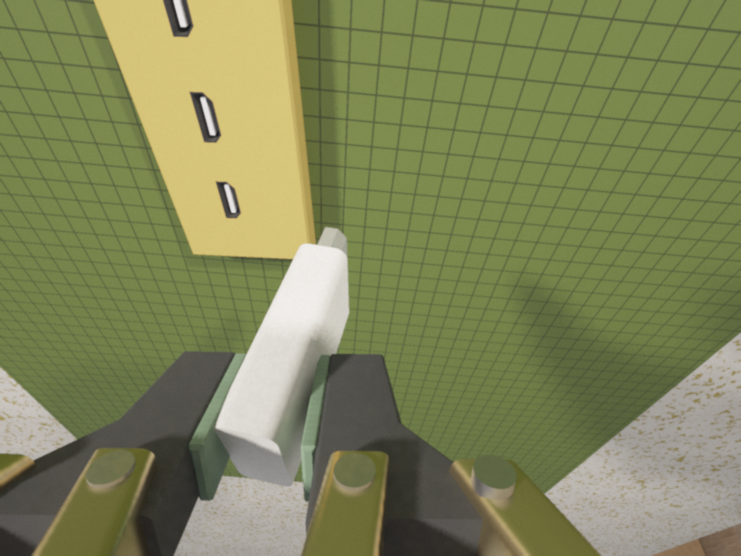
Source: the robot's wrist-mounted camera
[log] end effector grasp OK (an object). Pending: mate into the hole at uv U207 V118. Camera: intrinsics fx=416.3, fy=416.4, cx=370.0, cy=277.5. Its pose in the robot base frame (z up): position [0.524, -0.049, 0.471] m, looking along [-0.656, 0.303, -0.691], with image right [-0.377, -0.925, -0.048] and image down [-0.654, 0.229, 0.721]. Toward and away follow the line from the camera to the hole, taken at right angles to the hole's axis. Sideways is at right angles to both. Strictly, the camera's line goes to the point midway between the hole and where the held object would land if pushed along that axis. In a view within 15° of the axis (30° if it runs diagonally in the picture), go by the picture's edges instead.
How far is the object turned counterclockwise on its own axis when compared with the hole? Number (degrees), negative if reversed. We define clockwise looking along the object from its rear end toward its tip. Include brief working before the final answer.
Across its tip, its midline runs from x=327, y=250 to x=347, y=254
Matched to the hole, that would run from x=327, y=250 to x=347, y=254
So it's rolled about 0°
Final answer: 0
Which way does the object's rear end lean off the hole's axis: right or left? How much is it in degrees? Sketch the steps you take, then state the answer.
Tip at x=337, y=252
30 mm back along its center line: x=291, y=369
If it were straight, that would be at x=319, y=371
The difference has a component of 23.6 px left
At about 5.67 px/mm, that's 23.6 / 5.67 = 4.2 mm
Its rear end leans asin(4.2 / 30) = 8° that way, so its tip points right
Final answer: 8° left
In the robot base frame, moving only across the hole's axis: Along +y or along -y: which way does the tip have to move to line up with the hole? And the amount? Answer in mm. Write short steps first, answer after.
Move right ≈ -41.3 mm, along [-0.78, -0.63, 0.00]
Move to the far side ≈ 16.2 mm, along [-0.63, 0.78, 0.00]
y: -41.3 × -0.63 + 16.2 × 0.78 = 38.7 mm
Final answer: 38.7 mm +y
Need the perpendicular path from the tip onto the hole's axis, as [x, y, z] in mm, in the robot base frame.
[21.8, 38.6, 0.0]
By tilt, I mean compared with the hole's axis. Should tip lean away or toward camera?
away
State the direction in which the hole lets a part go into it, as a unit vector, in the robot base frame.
[0.00, 0.00, -1.00]
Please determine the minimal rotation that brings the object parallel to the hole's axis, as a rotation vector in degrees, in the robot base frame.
[9, -3, 0]
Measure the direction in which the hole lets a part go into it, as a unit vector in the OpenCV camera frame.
[0.05, -0.72, 0.69]
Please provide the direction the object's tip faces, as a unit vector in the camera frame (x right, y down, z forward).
[0.21, -0.71, 0.67]
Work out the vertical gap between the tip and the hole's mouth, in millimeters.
50.7
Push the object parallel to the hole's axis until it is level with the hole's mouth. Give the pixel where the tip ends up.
x=354, y=139
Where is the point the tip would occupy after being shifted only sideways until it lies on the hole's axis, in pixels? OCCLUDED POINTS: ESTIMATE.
x=131, y=226
